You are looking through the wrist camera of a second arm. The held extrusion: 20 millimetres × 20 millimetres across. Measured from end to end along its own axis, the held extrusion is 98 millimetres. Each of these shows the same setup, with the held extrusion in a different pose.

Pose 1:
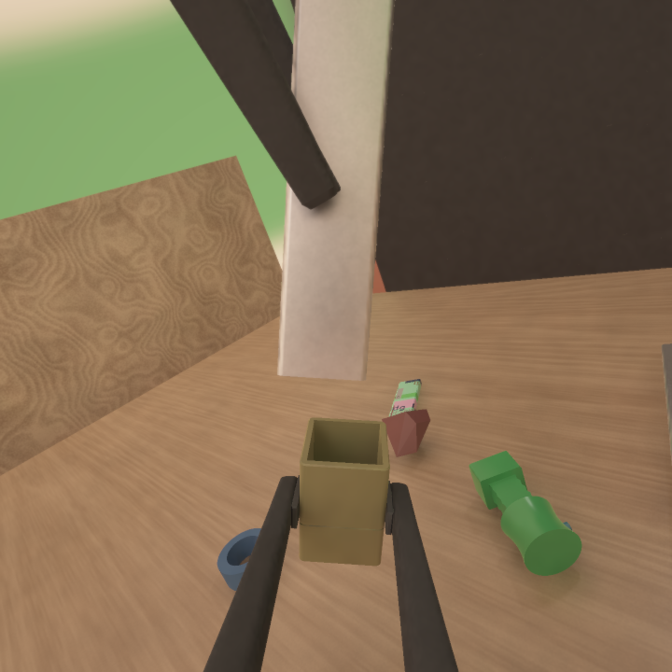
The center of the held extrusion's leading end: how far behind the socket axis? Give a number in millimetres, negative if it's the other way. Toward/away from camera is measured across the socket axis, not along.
-15.0
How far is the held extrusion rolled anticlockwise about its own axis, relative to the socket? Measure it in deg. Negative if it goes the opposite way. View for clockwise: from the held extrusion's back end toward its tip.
3
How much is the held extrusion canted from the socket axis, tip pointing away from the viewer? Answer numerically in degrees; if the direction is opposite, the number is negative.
-14
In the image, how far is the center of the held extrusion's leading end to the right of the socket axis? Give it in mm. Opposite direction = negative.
-7.1

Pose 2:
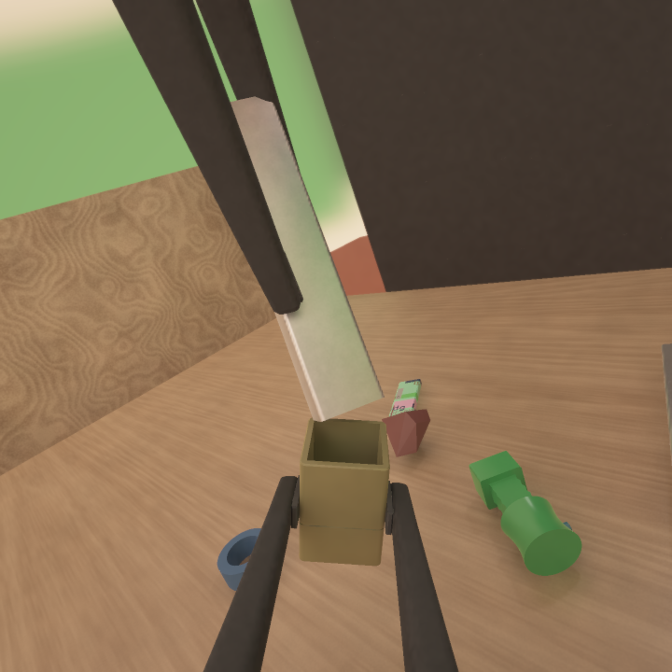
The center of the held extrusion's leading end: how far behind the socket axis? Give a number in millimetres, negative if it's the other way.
5.5
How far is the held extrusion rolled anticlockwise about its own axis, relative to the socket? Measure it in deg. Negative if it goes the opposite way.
17
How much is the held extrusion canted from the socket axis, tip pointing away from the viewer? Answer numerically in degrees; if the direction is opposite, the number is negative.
-26

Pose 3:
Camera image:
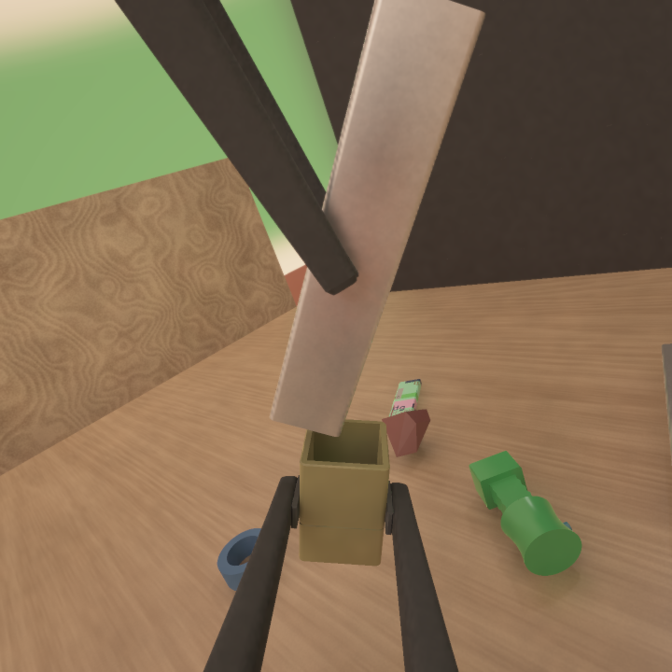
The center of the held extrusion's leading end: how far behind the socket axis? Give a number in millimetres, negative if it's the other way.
0.2
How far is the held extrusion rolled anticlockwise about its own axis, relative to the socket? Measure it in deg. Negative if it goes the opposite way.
0
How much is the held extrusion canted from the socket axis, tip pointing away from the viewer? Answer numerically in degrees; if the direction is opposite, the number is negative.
5
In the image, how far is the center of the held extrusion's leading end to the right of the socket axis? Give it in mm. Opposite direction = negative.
-11.3

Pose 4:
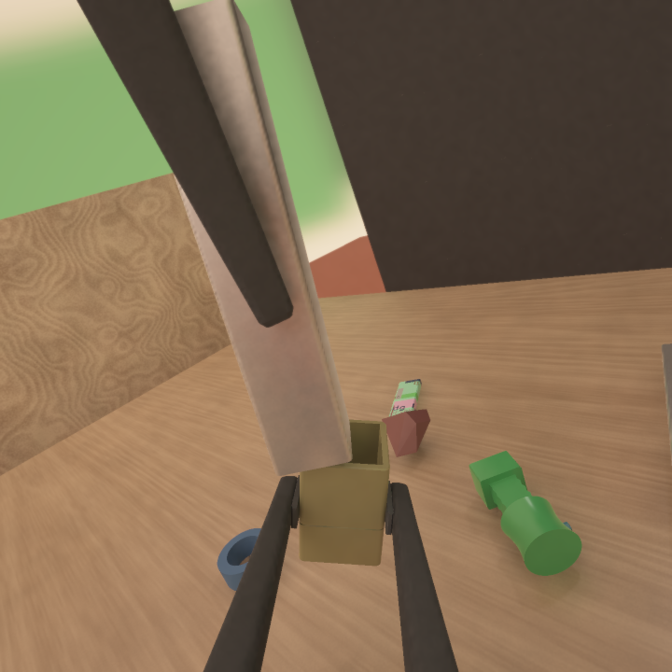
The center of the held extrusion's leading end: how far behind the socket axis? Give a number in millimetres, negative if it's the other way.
-11.1
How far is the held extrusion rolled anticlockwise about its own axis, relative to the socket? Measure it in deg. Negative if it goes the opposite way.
4
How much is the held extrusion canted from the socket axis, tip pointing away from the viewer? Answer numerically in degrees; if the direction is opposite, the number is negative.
0
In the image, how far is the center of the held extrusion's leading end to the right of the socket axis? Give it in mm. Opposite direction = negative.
-8.8

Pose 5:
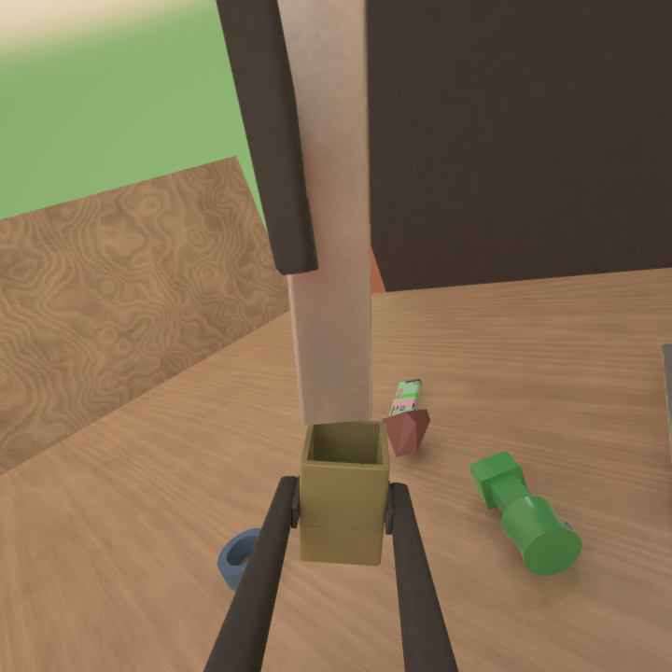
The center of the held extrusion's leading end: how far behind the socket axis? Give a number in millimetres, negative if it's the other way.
3.2
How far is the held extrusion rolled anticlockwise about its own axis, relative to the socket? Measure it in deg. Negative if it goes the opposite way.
7
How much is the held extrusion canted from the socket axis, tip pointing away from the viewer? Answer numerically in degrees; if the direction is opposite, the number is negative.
5
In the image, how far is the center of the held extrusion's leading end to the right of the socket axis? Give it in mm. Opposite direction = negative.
-3.9

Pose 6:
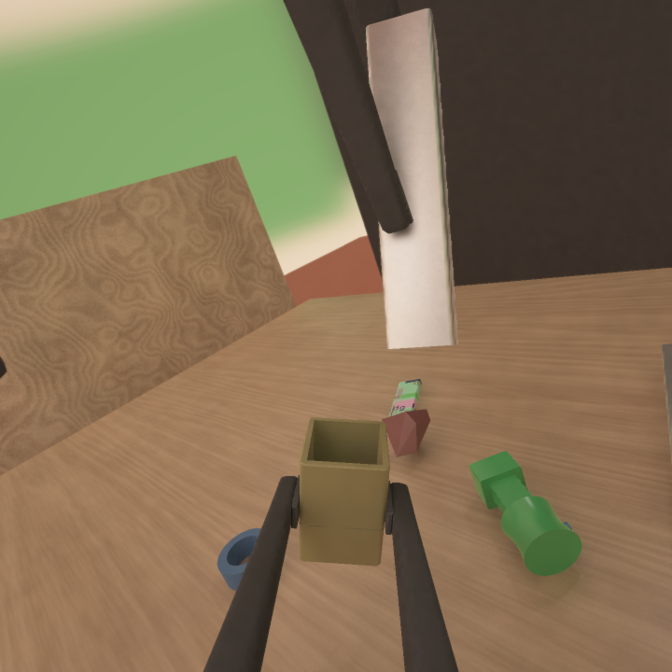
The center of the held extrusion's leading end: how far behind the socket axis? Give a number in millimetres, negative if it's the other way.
19.1
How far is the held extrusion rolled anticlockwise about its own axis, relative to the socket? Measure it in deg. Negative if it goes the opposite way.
-15
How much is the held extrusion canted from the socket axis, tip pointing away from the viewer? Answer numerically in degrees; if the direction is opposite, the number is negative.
-22
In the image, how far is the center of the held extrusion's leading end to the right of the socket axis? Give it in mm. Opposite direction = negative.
21.1

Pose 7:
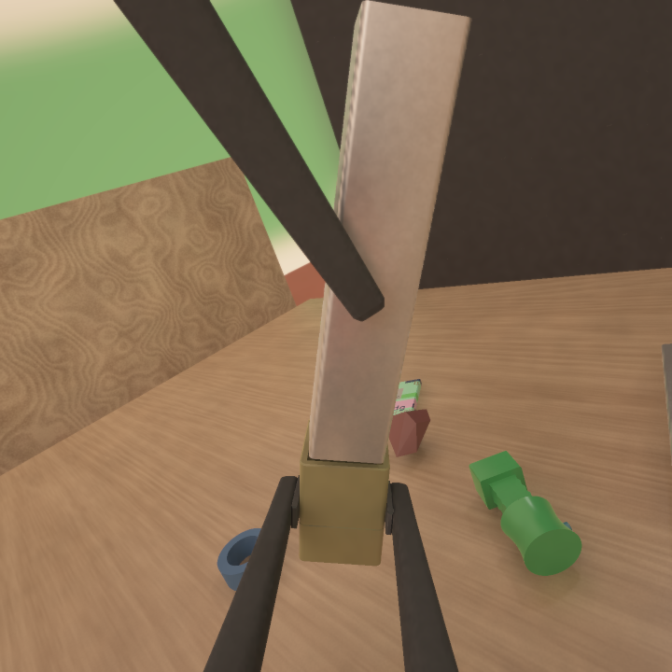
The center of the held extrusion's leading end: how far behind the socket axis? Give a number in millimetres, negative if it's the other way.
-6.6
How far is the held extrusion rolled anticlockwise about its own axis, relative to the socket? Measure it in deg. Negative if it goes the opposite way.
6
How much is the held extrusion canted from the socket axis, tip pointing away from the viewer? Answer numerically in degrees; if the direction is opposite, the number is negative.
2
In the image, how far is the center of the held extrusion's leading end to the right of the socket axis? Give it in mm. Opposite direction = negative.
-0.4

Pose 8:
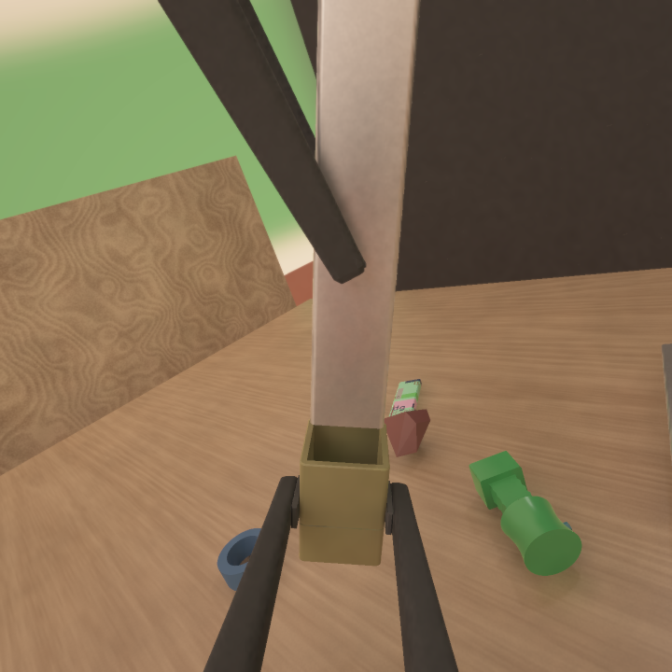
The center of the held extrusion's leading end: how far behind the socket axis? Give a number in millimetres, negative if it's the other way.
0.0
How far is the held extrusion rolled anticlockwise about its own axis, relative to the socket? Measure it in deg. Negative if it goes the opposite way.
0
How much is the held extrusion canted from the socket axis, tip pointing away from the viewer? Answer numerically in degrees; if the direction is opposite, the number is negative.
0
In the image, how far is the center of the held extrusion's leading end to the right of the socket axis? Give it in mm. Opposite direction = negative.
0.0
